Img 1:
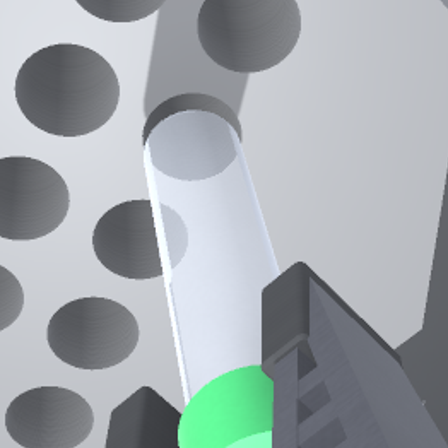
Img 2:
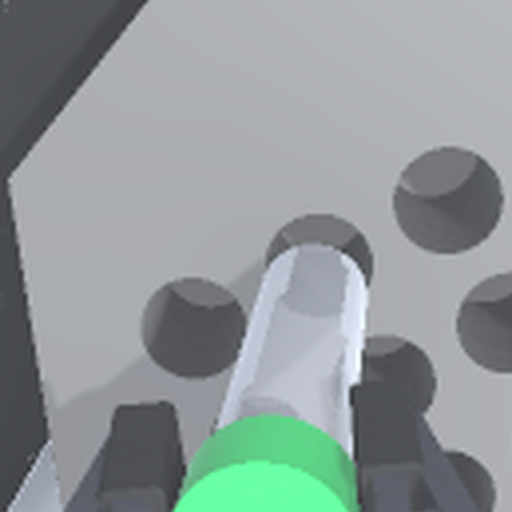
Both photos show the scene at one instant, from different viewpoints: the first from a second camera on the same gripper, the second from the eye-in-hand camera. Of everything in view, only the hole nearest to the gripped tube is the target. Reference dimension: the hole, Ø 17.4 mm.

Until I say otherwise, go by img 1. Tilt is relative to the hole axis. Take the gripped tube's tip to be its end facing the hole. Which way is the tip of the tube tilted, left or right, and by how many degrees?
Left, 3 degrees
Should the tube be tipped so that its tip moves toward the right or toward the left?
Its tip should move toward the right.
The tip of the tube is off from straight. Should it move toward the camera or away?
toward
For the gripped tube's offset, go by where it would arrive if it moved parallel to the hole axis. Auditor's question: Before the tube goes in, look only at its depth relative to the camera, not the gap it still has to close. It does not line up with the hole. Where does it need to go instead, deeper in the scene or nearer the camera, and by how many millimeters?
Deeper in the scene, 2.1 mm
